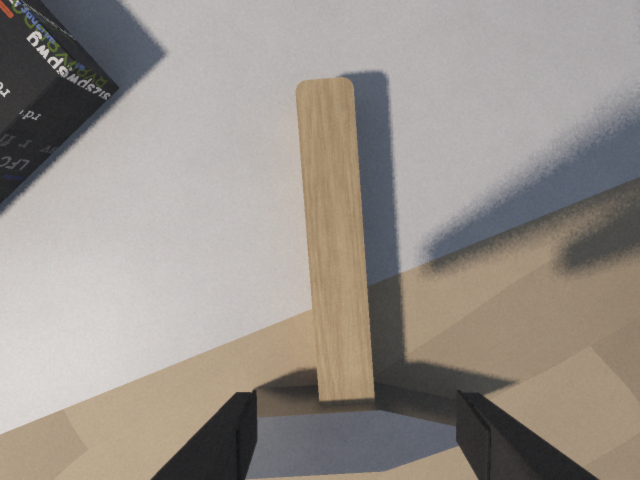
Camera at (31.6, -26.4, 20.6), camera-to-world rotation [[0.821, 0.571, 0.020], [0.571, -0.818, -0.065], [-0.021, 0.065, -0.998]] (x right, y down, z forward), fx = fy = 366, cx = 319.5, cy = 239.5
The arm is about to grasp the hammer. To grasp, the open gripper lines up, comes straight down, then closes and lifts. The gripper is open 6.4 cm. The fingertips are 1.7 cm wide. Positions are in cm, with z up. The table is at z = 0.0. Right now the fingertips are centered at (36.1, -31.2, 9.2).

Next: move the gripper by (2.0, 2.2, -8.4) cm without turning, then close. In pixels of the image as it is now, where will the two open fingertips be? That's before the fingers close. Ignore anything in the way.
(338, 321) and (455, 321)

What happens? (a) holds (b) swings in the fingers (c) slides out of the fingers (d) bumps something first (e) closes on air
d

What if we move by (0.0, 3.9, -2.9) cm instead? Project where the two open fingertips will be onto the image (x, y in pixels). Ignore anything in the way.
(326, 297) and (489, 296)

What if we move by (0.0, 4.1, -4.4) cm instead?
(329, 286) and (476, 285)
